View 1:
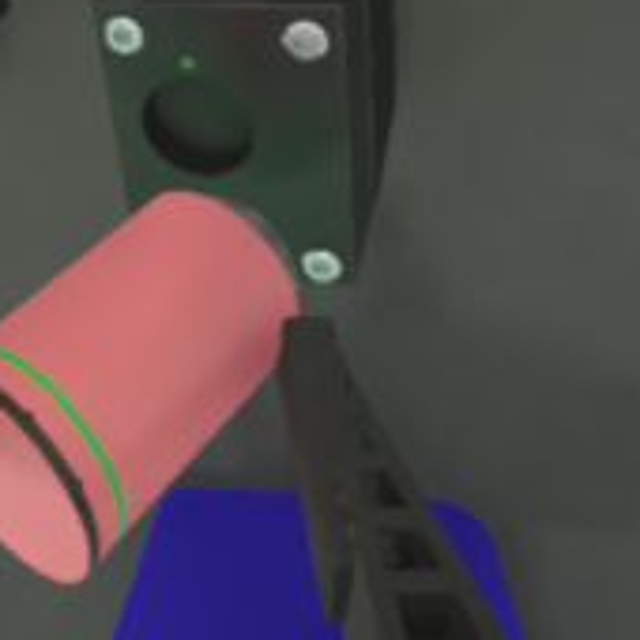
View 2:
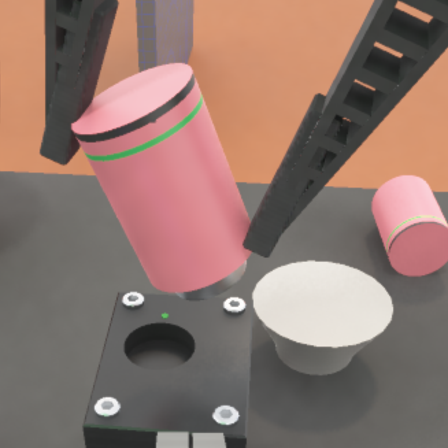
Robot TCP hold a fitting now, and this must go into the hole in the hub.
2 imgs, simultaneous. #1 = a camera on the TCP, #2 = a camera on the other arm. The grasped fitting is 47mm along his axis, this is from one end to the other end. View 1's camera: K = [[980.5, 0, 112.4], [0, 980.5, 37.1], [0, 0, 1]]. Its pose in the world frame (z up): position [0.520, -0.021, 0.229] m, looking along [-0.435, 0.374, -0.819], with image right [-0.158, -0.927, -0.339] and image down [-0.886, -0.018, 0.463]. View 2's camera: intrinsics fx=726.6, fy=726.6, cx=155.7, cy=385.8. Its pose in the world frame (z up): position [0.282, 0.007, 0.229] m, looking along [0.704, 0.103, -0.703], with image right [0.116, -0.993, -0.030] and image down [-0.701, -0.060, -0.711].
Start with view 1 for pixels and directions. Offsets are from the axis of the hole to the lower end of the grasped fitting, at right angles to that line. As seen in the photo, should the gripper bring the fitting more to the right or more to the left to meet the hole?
It should bring it more to the left.

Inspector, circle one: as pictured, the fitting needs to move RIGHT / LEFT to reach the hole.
Left

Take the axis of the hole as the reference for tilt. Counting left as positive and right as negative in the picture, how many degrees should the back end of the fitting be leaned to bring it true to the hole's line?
-20°

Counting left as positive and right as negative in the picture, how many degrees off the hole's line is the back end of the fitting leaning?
20°
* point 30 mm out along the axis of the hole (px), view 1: (141, 239)
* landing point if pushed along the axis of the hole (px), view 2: (208, 356)
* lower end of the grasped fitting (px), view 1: (241, 252)
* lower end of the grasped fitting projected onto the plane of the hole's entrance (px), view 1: (278, 149)
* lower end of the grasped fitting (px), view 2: (210, 276)
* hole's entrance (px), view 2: (159, 345)
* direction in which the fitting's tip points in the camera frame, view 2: [0.40, 0.69, 0.60]
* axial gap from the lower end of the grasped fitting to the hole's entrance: 26.7 mm
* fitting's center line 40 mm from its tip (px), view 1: (45, 437)
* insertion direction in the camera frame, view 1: [0.34, -0.46, 0.82]

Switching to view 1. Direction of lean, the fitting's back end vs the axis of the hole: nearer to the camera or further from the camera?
further

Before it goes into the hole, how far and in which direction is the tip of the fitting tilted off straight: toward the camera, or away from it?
9° toward the camera
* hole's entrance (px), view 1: (196, 127)
